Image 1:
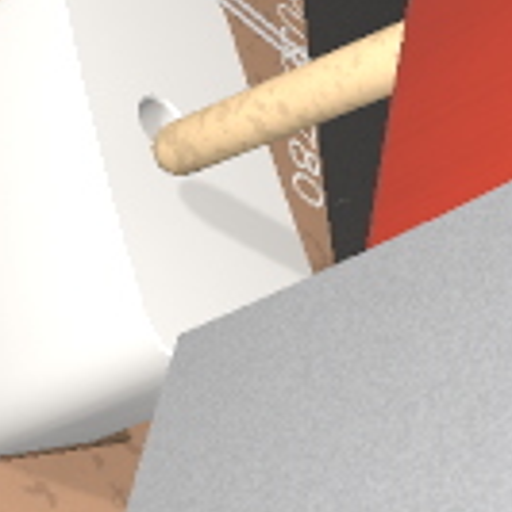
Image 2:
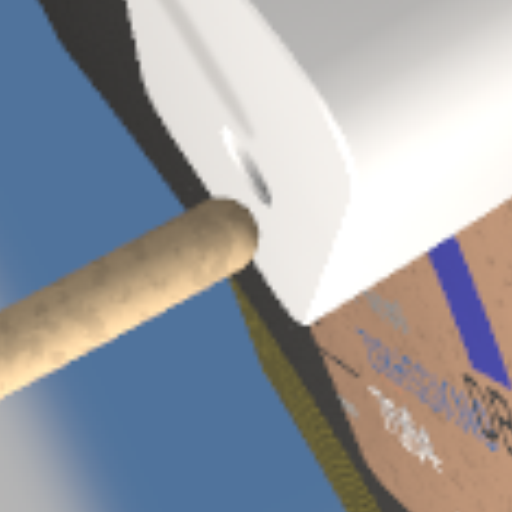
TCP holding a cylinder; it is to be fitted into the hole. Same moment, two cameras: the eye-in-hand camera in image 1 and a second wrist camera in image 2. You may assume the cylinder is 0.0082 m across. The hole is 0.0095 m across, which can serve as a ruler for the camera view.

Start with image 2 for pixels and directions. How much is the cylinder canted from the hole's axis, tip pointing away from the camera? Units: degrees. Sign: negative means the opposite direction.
7

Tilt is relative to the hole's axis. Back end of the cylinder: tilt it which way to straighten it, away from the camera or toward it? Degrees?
Away from the camera, 7°

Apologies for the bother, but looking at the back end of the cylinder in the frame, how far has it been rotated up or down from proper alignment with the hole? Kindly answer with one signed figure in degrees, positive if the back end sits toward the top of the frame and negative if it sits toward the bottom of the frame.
+3°

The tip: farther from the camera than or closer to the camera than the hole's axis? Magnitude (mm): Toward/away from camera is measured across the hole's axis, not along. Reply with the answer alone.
closer, 10.1 mm

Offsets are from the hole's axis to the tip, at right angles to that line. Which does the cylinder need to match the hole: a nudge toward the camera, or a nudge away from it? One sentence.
It needs a nudge away from the camera.
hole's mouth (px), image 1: (163, 123)
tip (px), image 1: (161, 156)
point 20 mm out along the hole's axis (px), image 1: (249, 67)
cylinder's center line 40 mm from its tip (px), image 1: (377, 66)
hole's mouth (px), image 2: (246, 167)
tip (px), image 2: (252, 218)
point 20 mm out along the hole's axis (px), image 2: (104, 252)
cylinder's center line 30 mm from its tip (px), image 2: (12, 347)
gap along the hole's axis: 4.4 mm
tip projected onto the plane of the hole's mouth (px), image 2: (286, 198)
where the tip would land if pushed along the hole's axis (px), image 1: (142, 168)

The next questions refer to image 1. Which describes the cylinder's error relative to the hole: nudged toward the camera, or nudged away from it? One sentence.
It's nudged toward the camera.

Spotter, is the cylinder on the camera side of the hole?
Yes
